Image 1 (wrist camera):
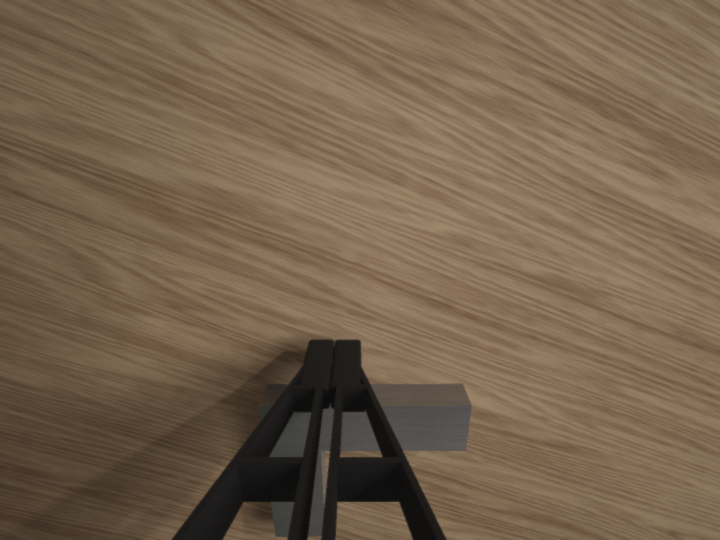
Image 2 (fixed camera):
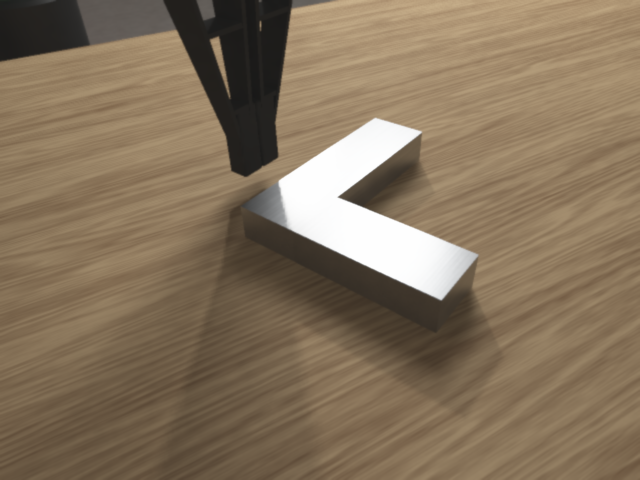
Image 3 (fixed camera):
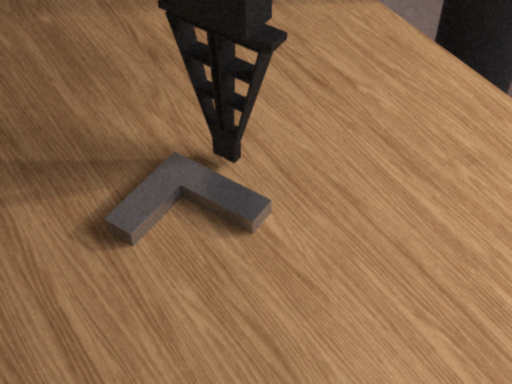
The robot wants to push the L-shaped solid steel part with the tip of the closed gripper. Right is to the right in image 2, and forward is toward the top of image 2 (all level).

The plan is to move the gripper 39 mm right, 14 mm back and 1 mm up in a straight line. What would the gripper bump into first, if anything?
The L-shaped solid steel part
